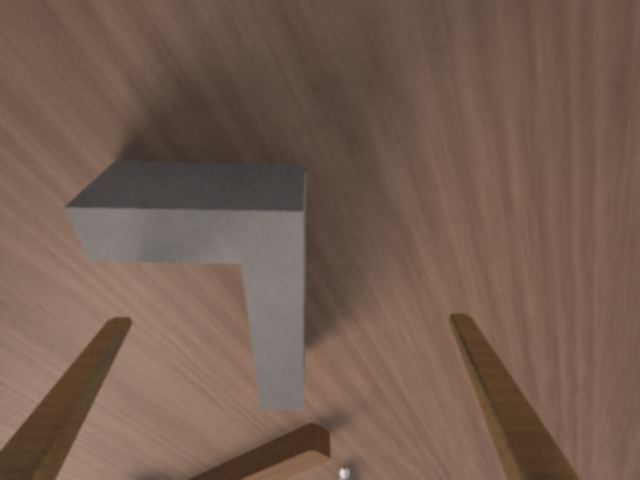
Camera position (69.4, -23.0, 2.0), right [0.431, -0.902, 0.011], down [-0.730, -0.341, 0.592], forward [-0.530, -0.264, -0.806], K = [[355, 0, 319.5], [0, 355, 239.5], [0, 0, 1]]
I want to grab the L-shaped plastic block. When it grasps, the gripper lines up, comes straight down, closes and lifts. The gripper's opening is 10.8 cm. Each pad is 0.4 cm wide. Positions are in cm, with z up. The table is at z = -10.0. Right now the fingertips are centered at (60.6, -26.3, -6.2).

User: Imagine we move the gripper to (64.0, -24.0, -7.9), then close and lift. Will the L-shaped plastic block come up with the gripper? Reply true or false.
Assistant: false
